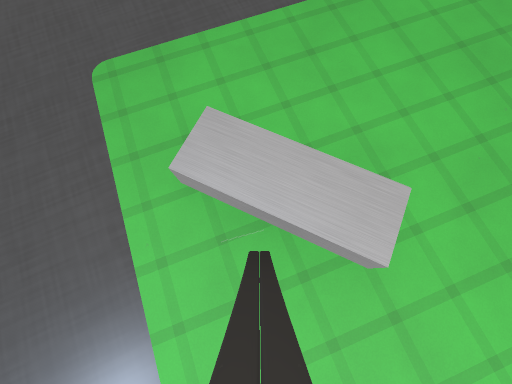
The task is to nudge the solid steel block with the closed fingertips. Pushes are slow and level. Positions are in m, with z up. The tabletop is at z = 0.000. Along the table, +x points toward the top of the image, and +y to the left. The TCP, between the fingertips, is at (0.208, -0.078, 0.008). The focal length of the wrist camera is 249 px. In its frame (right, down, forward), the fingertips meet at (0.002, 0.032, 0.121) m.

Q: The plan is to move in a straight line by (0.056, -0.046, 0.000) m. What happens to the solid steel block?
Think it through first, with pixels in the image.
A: The push goes from (259, 257) to (341, 152).
In the image, it goes mostly up.
The center of mass is at (285, 185).
The push's line passes right of the center of mass.
Pushing up, right of the center of mass, turns it counterclockwise.
Answer: It slides, and turns counterclockwise by about 45° (seen from above).
